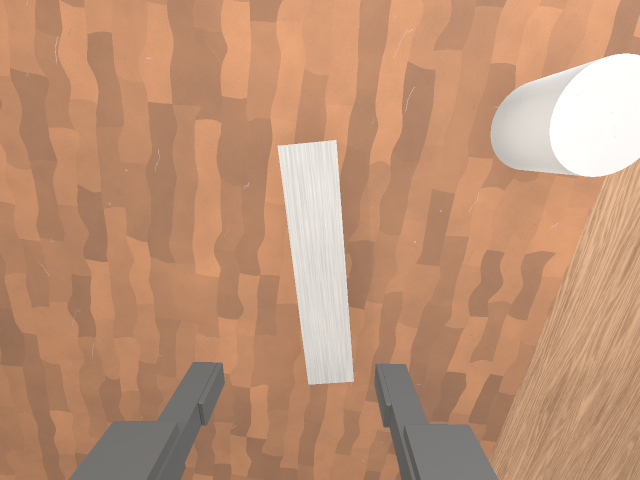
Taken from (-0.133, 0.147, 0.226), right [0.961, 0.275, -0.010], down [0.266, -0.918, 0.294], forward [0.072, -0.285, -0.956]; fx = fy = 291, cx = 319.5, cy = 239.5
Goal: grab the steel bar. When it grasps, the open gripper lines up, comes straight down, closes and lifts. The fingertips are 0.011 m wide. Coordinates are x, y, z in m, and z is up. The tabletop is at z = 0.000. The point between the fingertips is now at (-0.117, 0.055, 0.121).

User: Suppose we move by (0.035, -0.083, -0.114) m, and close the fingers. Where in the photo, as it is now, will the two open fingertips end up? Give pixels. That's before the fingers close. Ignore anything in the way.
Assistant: (286, 362) and (359, 362)

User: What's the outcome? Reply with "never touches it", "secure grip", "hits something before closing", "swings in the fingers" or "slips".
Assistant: swings in the fingers

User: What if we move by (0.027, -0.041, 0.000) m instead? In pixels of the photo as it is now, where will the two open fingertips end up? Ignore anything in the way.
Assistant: (263, 450) and (399, 452)

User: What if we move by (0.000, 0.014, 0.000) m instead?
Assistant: (230, 345) and (385, 346)
